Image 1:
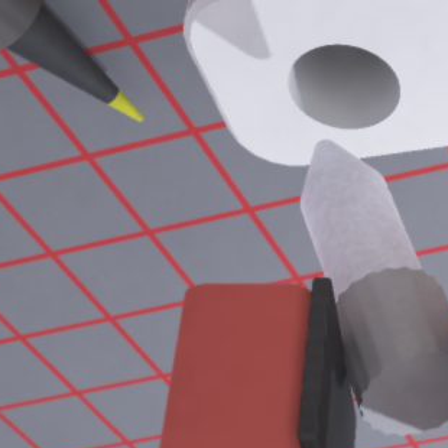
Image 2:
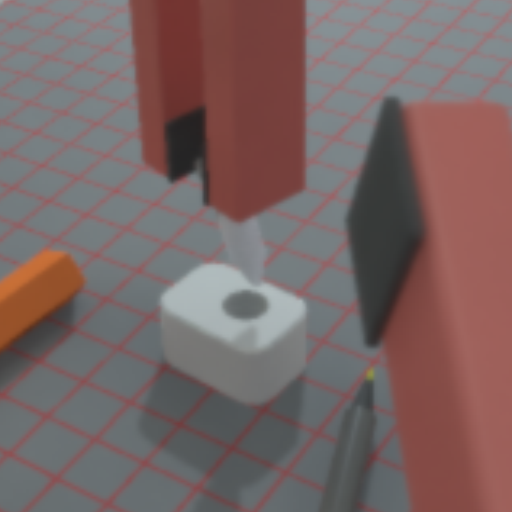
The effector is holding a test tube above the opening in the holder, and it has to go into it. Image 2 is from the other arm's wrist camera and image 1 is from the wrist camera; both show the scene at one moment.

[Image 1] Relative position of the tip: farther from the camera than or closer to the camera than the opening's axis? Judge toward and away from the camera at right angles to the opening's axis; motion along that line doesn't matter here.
Farther

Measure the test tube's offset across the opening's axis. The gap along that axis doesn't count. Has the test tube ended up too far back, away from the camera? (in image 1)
Yes

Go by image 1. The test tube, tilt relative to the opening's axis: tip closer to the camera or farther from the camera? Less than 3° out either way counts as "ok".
Farther

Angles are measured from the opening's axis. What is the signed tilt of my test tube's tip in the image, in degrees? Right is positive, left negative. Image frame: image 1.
-18°

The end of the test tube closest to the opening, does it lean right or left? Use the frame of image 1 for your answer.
It leans left.

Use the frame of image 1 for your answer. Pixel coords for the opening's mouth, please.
(344, 88)

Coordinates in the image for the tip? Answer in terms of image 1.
(324, 147)

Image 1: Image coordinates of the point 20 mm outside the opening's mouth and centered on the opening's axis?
(330, 225)

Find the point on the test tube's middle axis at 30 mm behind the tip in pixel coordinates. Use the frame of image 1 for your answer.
(401, 346)

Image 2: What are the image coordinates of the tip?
(257, 284)

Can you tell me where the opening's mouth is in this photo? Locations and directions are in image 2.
(245, 304)

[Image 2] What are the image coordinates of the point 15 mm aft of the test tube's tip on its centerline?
(241, 233)

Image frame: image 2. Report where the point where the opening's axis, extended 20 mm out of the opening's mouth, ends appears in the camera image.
(243, 243)

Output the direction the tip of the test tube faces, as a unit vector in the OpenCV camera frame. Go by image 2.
[0.31, 0.88, 0.37]

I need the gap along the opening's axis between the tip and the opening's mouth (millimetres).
6.4 mm

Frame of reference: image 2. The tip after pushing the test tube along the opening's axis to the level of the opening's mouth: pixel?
(257, 304)

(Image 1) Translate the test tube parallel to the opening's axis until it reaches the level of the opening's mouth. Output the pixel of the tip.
(329, 105)
